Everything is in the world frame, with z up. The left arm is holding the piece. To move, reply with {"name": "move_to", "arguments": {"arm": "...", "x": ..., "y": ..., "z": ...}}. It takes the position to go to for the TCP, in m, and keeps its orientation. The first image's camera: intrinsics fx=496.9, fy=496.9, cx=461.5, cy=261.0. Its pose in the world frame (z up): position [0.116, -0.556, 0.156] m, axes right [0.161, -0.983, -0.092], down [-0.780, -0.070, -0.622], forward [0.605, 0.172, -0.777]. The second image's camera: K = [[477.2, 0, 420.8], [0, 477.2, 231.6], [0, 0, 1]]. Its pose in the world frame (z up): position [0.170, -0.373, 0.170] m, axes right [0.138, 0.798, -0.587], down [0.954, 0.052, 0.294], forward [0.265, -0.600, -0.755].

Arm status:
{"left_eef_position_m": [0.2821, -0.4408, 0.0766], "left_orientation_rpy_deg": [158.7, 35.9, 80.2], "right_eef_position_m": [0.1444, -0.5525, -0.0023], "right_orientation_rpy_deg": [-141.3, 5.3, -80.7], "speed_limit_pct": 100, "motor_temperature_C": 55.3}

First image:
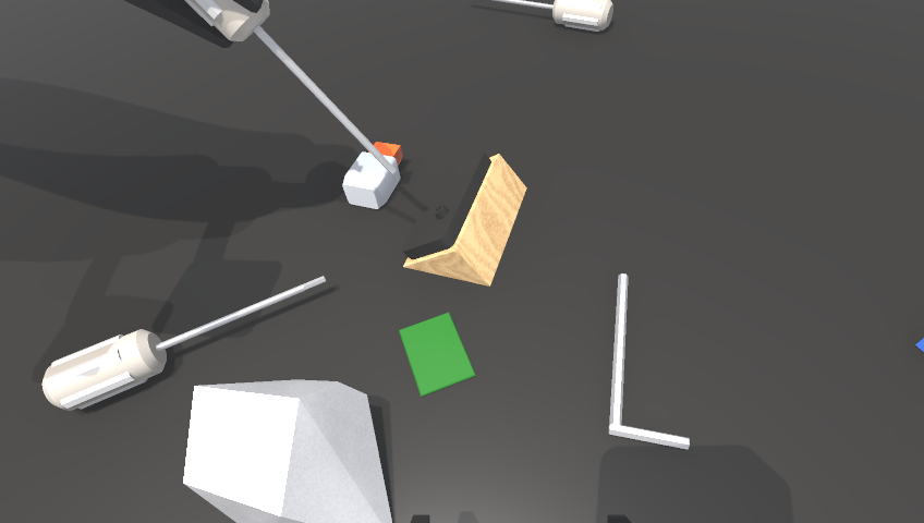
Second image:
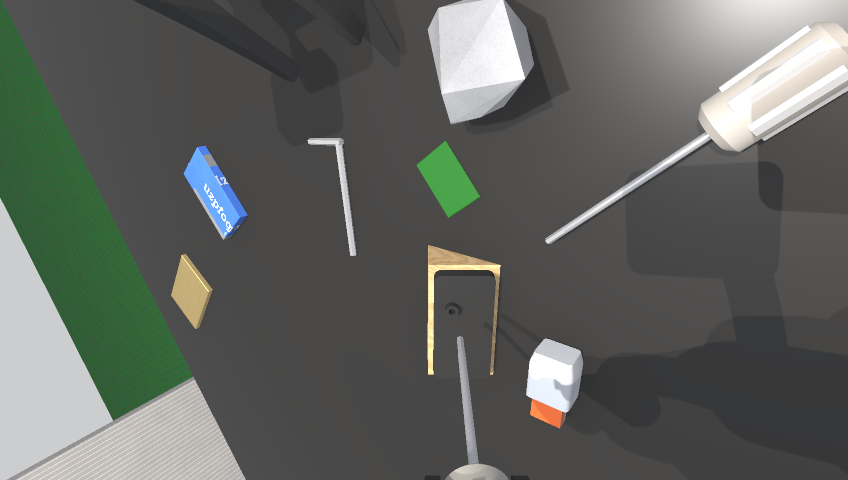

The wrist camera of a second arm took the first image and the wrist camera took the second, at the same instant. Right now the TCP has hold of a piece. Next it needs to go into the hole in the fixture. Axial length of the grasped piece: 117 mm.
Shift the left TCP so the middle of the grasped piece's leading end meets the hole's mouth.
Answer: {"name": "move_to", "arguments": {"arm": "left", "x": 0.2814, "y": -0.4584, "z": 0.0556}}

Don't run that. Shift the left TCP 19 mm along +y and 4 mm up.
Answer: {"name": "move_to", "arguments": {"arm": "left", "x": 0.2821, "y": -0.4218, "z": 0.0806}}
